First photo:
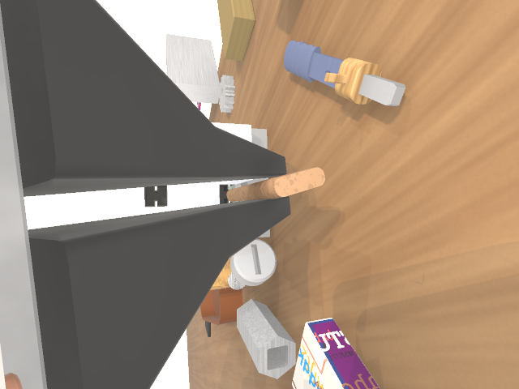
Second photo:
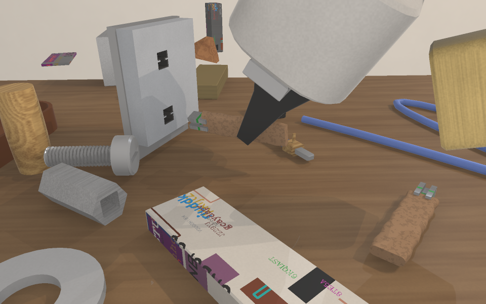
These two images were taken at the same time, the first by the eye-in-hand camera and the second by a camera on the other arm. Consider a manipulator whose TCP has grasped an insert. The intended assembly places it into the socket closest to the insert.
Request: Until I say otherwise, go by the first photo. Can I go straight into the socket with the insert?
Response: Not yet. Twist the insert 14 deg clockwise, as seen from its rear end. Then guide it straight in.
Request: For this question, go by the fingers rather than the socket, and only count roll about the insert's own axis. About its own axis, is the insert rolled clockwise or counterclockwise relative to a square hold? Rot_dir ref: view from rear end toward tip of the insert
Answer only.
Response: Counterclockwise
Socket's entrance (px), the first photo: (229, 194)
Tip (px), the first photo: (238, 193)
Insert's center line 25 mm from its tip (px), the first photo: (256, 189)
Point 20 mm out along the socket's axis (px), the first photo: (239, 192)
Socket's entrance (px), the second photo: (168, 114)
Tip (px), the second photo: (191, 119)
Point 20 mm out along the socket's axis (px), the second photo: (196, 119)
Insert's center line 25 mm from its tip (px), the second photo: (228, 125)
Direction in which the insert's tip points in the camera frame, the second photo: [-0.91, -0.18, 0.37]
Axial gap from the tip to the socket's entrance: 16.8 mm
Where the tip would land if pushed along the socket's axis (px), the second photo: (168, 115)
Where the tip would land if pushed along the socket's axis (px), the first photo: (230, 194)
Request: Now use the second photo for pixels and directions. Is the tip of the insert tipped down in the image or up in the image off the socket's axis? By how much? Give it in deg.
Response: 0 deg
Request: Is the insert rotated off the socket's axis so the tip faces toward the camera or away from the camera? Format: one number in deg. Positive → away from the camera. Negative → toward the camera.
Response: -1
